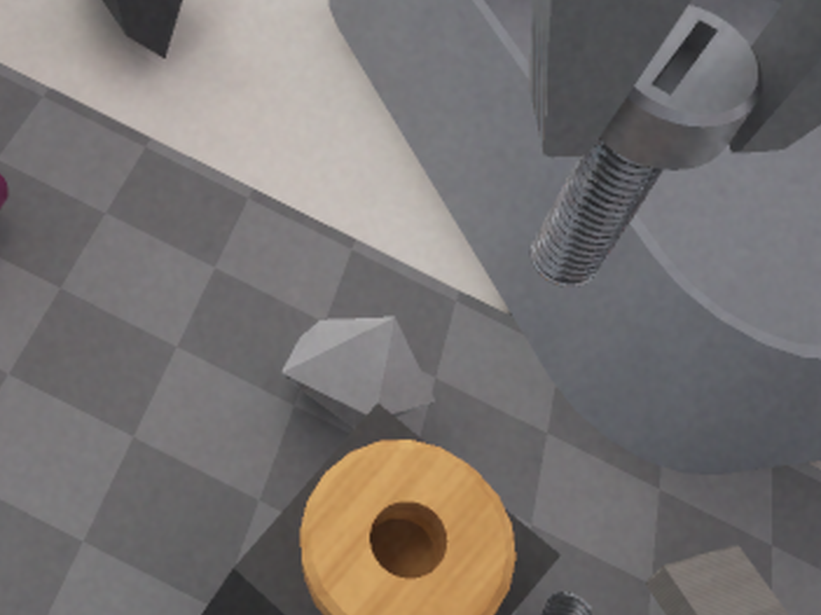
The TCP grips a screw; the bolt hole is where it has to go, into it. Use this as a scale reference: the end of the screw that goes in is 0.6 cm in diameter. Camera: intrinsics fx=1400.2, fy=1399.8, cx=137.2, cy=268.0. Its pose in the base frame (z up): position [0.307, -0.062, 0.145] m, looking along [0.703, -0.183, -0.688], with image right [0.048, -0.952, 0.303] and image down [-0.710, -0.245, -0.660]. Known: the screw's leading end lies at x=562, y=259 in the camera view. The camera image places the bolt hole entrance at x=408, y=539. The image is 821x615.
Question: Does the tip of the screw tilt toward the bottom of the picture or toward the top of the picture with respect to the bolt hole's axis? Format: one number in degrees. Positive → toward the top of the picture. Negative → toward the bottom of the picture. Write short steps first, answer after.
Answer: Tip at x=562, y=259
20 mm back along its center line: x=650, y=114
If it were straight, that would be at x=609, y=180
The difference has a component of 69.5 px toward the top of the picture
At about 12.88 px/mm, that's 69.5 / 12.88 = 5.4 mm
Its tail end leans asin(5.4 / 20) = 16° that way, so its tip points toward the bottom of the picture
So: -16

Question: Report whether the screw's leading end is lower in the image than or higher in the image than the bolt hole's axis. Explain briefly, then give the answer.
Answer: Tip at x=562, y=259, bolt hole at x=408, y=539
Gap along the axis ≈ 12.1 mm
Pushed straight in, it lands at x=541, y=296
Its miss has a component of 240.4 px toward the top of the picture
Scale that way ≈ 10.73 px/mm
Offset = 240.4 / 10.73 = 22.4 mm
So: Higher

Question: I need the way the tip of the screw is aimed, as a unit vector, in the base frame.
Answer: [0.22, -0.22, -0.95]

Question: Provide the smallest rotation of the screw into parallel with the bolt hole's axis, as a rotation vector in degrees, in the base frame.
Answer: [-9, -16, 2]

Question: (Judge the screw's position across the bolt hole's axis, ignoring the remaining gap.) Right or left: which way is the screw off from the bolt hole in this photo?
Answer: It's off to the right.
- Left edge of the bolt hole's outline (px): x=369, y=540
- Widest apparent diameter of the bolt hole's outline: 79 px
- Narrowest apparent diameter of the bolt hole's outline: 75 px
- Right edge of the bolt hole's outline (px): x=447, y=539
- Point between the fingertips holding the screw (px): x=649, y=128
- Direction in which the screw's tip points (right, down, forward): [-0.07, 0.53, 0.85]
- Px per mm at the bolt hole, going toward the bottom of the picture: 11.2
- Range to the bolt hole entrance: 13.2 cm
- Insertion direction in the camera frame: [0.12, 0.28, 0.95]
